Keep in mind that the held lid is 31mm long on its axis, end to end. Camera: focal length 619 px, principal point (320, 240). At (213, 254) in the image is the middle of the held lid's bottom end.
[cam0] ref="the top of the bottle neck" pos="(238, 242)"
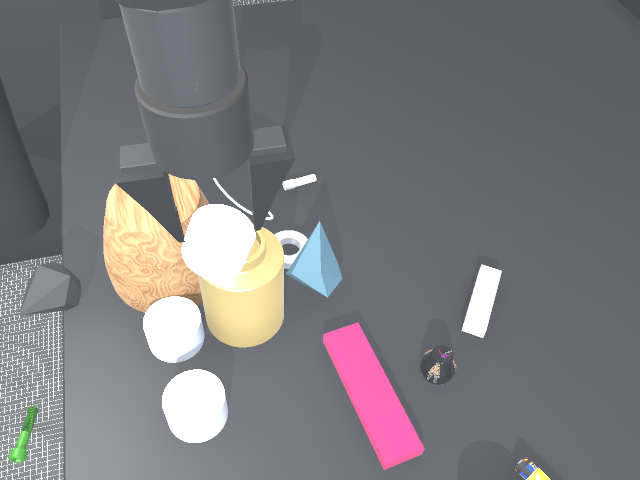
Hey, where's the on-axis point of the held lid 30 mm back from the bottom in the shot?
(223, 229)
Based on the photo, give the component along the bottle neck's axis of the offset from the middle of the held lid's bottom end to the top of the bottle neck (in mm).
8.9 mm
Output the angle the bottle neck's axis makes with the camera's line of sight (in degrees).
39.9 degrees
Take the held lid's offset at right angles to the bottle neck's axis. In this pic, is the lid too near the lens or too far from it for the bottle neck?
Too near
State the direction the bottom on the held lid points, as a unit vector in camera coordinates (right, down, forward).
[-0.36, 0.63, 0.69]
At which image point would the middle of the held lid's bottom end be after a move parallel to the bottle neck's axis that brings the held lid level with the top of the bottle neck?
(214, 261)
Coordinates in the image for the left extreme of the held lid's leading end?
(181, 251)
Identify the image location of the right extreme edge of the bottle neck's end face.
(264, 239)
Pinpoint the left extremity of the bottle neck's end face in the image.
(212, 245)
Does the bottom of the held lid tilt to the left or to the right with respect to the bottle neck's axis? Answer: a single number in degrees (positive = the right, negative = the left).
-19.0
